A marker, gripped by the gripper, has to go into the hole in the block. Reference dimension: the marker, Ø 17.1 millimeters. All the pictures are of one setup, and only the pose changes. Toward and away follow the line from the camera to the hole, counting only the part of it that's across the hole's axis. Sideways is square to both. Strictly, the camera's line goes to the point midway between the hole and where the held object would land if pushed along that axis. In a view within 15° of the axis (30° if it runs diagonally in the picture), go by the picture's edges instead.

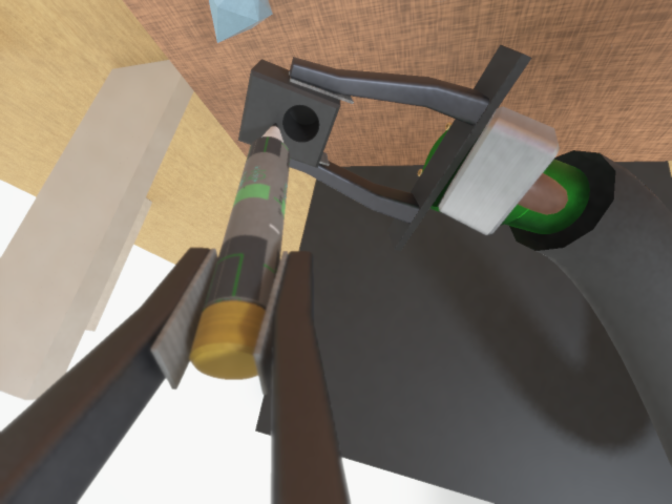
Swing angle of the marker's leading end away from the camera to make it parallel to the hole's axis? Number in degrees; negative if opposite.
4

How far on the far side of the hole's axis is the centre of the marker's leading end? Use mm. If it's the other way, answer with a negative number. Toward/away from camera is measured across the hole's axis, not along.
5.0
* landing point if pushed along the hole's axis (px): (275, 124)
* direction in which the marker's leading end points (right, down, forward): [-0.04, -0.71, 0.70]
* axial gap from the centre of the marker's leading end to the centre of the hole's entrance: 0.2 mm

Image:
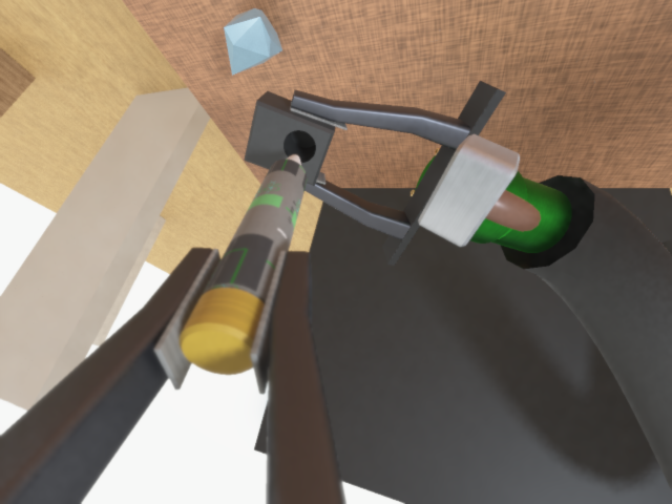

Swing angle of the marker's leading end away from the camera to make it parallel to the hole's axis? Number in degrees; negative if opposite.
0

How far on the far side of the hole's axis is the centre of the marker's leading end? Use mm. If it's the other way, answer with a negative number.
0.0
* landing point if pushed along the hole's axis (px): (299, 147)
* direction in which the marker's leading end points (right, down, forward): [0.05, -0.59, 0.81]
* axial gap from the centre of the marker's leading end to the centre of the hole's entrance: 11.5 mm

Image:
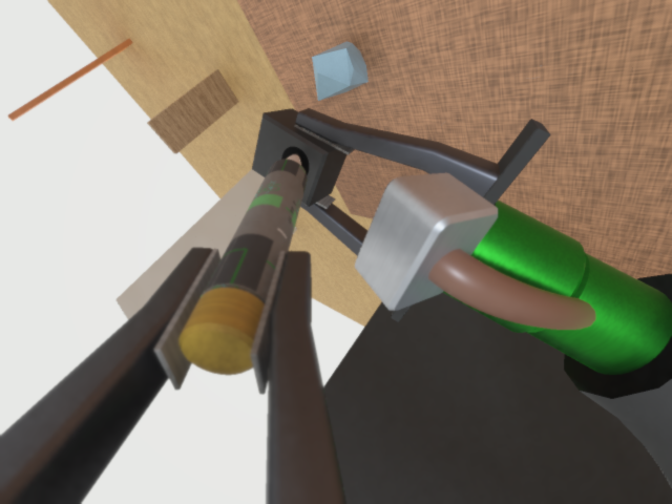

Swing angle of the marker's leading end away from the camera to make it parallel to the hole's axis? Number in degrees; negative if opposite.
-23

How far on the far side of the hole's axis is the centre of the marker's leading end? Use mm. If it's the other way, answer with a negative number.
-4.1
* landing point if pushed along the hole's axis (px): (298, 154)
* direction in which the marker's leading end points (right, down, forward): [0.05, -0.59, 0.81]
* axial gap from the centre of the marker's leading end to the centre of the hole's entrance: 1.2 mm

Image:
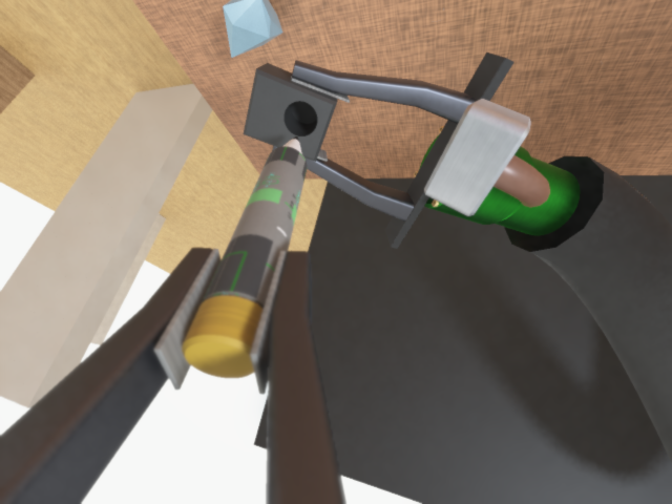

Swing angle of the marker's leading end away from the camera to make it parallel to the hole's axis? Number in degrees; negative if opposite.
5

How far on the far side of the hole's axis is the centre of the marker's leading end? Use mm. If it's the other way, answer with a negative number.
4.7
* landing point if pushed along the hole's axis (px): (300, 129)
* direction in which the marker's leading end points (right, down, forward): [0.06, -0.66, 0.75]
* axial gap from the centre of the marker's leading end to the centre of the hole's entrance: 15.1 mm

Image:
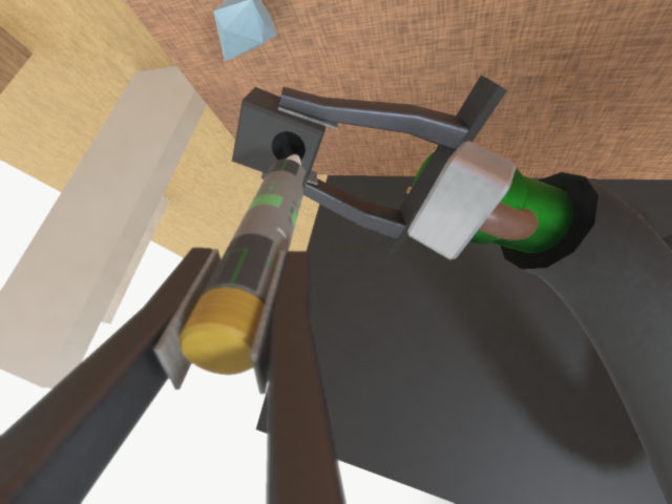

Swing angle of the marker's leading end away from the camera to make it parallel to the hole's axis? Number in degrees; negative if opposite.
-4
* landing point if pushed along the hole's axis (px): (297, 151)
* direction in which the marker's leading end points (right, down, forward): [0.05, -0.59, 0.81]
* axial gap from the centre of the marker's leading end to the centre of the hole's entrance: 4.1 mm

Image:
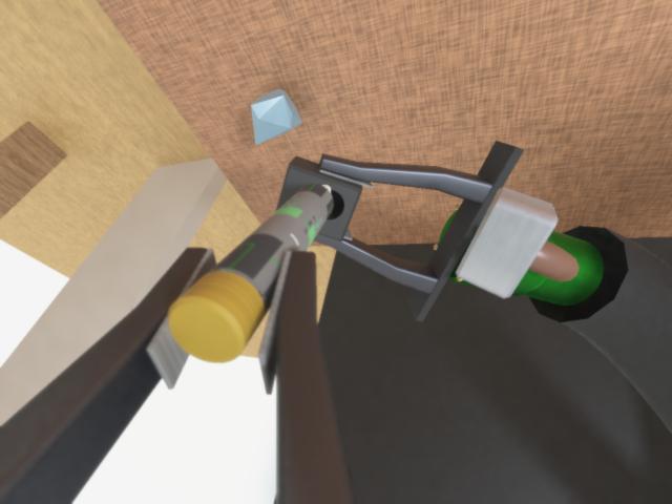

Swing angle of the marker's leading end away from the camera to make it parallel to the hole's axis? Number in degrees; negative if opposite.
2

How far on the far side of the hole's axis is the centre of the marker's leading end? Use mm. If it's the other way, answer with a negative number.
-11.6
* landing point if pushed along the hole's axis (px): (329, 184)
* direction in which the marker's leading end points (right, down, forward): [0.21, -0.43, 0.88]
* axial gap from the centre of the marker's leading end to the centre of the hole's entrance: 3.2 mm

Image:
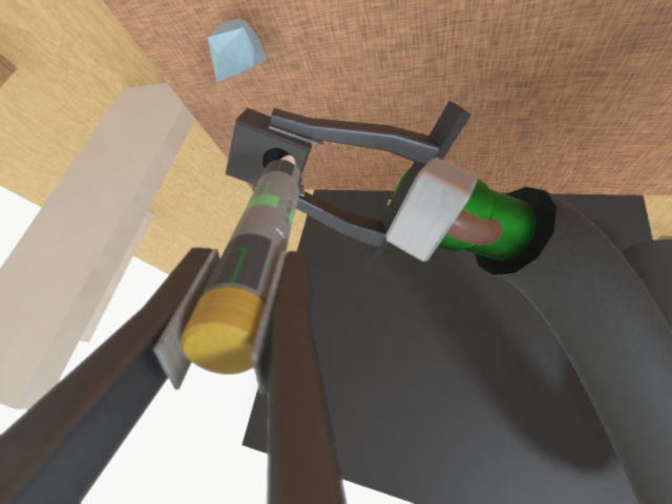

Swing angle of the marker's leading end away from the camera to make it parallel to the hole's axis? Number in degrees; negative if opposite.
-1

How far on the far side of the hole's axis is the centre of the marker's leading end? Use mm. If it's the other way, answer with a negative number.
-13.6
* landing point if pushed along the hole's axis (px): (294, 145)
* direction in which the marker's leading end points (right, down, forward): [0.02, -0.58, 0.81]
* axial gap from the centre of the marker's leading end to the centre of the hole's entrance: 14.7 mm

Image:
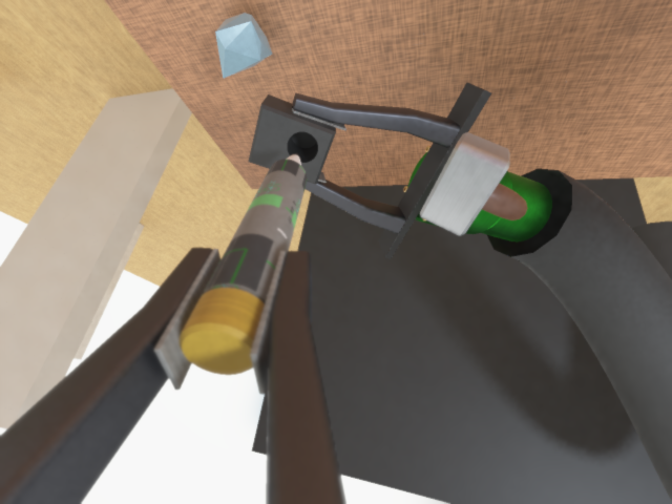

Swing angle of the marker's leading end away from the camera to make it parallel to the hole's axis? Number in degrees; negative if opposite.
1

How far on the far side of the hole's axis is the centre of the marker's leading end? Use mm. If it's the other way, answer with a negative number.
-2.5
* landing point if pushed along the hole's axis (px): (299, 142)
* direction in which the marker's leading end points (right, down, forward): [0.05, -0.59, 0.81]
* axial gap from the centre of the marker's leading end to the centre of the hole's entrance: 19.6 mm
